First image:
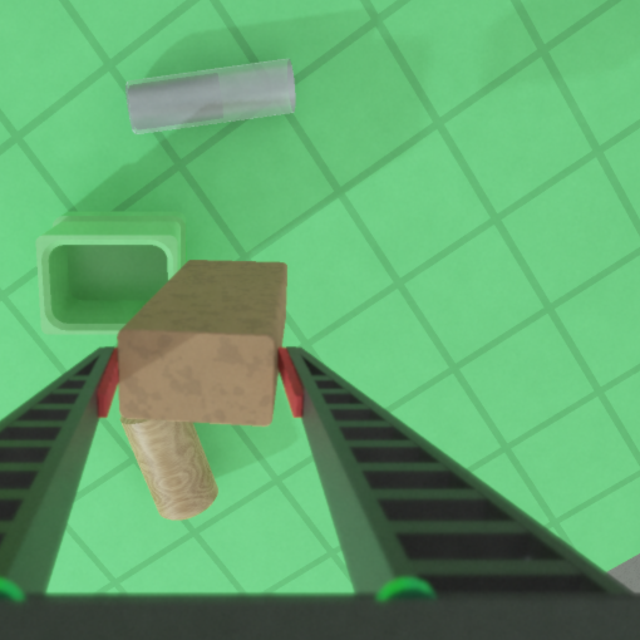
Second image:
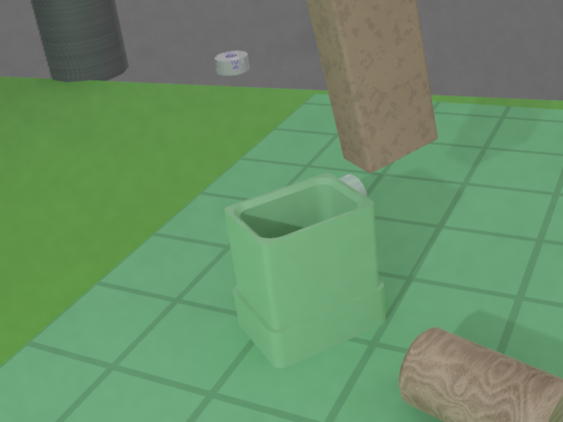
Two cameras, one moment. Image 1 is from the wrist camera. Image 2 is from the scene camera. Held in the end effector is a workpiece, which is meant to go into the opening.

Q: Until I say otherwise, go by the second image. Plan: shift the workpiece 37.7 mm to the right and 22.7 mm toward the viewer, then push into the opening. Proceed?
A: Not yet. That move goes the wrong way. Swing the workpiece's back end 8° to the right and 4° away from the viewer, pivoting on its tip. Move the workpiece 37.7 mm to the left and 22.7 mm toward the viewer. Then slide it straight in.
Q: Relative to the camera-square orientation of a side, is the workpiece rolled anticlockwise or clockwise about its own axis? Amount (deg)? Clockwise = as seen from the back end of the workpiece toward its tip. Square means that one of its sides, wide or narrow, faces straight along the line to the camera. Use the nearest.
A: 30° anticlockwise
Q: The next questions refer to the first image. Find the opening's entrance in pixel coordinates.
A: (108, 286)
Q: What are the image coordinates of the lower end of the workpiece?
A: (236, 291)
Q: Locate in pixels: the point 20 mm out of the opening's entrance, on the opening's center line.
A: (100, 299)
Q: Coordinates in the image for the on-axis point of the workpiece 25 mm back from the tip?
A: (227, 308)
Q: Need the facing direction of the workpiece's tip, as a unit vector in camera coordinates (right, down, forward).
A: [0.15, -0.26, 0.95]
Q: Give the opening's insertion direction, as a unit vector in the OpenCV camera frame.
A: [0.00, -0.27, 0.96]
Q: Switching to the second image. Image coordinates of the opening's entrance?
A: (297, 206)
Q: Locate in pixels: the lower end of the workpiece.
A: (390, 148)
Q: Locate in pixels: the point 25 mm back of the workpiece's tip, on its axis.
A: (379, 91)
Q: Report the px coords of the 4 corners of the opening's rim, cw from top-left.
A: (234, 208), (325, 177), (363, 203), (266, 238)
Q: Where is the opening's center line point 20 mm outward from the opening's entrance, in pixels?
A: (292, 159)
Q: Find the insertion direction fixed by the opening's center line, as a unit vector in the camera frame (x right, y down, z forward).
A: [0.11, 0.87, 0.48]
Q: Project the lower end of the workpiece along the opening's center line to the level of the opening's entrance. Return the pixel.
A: (391, 171)
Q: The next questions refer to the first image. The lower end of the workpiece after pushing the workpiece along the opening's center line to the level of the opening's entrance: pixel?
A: (234, 284)
